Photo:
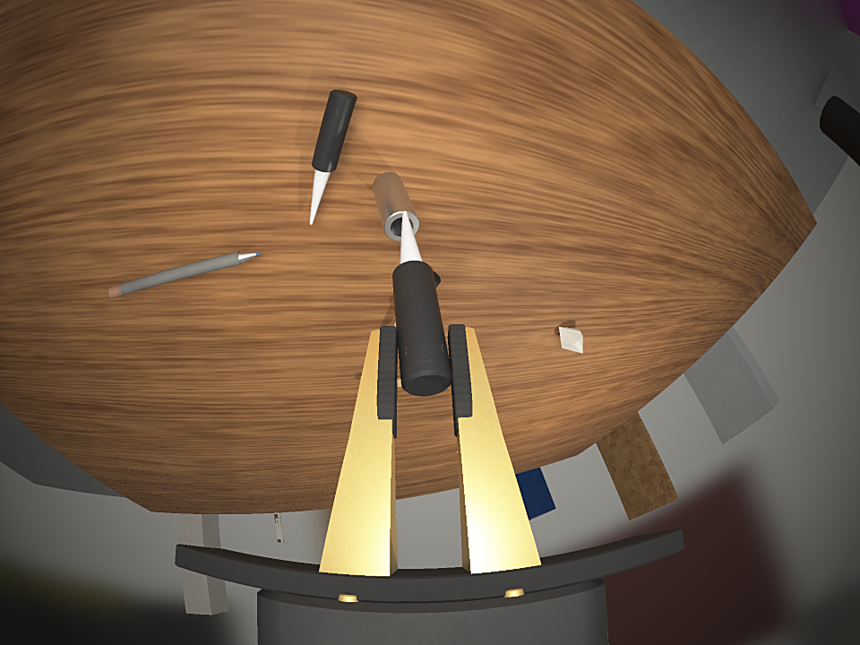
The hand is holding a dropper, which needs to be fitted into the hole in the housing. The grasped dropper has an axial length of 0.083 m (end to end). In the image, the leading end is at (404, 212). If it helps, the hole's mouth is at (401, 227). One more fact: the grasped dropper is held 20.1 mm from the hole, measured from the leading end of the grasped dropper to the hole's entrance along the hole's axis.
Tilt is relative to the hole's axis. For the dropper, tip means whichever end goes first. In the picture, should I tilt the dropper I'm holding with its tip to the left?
Yes

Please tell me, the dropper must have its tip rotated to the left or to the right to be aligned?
To the left.

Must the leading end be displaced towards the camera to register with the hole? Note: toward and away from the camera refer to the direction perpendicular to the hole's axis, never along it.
no

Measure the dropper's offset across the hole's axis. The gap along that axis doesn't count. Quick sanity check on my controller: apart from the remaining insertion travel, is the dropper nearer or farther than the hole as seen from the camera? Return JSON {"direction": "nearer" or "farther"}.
{"direction": "nearer"}

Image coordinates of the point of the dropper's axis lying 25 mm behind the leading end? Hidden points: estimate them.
(409, 249)

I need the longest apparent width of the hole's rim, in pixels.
24

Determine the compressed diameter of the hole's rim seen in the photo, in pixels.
19

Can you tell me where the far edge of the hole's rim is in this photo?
(405, 235)

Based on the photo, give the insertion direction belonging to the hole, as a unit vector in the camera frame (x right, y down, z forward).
[-0.25, -0.76, 0.60]

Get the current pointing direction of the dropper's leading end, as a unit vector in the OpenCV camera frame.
[-0.12, -0.78, 0.61]

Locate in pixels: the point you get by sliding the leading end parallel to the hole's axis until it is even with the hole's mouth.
(396, 190)

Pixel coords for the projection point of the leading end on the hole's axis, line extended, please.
(410, 250)

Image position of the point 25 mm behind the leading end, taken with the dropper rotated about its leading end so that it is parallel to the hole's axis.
(417, 247)
